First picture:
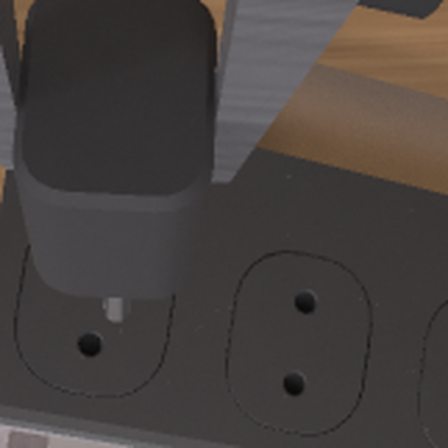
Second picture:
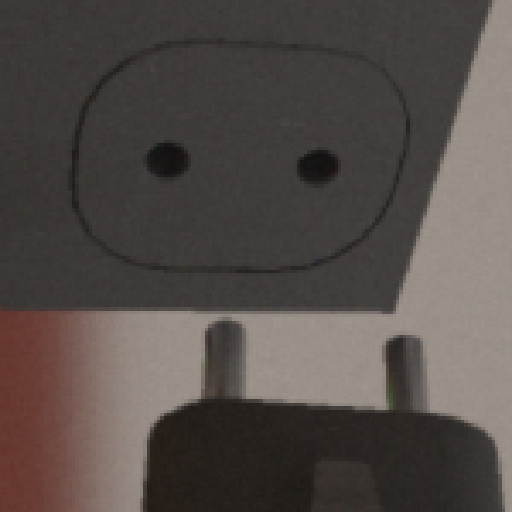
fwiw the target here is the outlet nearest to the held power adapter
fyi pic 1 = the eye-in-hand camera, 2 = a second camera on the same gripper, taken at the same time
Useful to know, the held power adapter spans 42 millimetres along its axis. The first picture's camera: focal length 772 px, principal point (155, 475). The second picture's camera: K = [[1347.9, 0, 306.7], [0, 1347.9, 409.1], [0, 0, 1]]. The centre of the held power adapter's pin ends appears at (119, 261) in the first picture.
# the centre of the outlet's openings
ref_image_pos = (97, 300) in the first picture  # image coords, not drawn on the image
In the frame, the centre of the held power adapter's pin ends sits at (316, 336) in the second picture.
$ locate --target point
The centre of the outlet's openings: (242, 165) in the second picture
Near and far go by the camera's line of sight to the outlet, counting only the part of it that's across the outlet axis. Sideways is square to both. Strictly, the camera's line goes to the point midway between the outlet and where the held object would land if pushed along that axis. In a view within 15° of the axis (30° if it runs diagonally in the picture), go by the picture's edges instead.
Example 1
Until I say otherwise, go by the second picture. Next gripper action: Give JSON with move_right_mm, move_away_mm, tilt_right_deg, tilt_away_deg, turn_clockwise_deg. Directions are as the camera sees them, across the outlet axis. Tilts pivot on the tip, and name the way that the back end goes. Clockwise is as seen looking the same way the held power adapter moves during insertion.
{"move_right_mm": -1.8, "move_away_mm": -0.4, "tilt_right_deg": 14, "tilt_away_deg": -5, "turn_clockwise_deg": 5}
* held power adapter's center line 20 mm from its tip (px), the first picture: (118, 191)
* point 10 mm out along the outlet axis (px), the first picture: (103, 287)
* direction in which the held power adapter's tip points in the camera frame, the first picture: [-0.04, 0.26, 0.97]
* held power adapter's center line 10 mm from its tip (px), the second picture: (316, 412)
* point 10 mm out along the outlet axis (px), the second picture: (258, 214)
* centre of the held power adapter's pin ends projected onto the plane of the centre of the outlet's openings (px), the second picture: (256, 162)
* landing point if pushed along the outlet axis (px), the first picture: (98, 309)
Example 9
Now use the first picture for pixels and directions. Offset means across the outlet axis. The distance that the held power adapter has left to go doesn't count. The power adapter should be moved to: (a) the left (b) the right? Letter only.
a
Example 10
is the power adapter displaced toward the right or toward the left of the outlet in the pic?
toward the right
